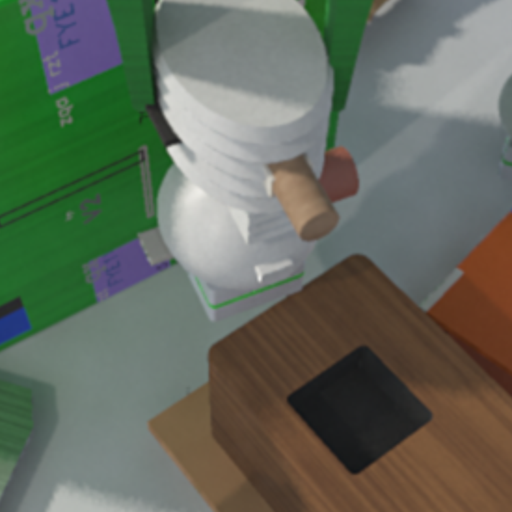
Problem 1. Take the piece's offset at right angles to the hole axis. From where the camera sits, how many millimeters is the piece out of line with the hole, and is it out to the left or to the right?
23.9 mm, to the left
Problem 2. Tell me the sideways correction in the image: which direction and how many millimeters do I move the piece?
Right, 23.9 mm
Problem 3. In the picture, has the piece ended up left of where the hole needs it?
Yes
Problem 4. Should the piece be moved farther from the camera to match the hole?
No
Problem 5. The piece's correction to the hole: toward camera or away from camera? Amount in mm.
Toward camera, 24.7 mm.
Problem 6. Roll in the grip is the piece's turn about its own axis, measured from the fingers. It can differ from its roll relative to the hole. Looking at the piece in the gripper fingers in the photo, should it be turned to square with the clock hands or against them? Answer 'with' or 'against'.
with
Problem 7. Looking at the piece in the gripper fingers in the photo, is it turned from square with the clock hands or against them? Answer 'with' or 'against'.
against
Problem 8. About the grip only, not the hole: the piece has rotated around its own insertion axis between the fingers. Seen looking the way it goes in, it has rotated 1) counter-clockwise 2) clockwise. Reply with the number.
1
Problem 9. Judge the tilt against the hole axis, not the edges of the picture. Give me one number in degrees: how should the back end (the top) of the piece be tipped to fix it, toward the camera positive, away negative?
-2°
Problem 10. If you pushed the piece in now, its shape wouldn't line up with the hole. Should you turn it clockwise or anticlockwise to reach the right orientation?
Turn it anticlockwise.
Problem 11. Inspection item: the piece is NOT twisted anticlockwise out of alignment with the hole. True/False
True
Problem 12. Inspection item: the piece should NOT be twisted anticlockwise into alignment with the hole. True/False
False
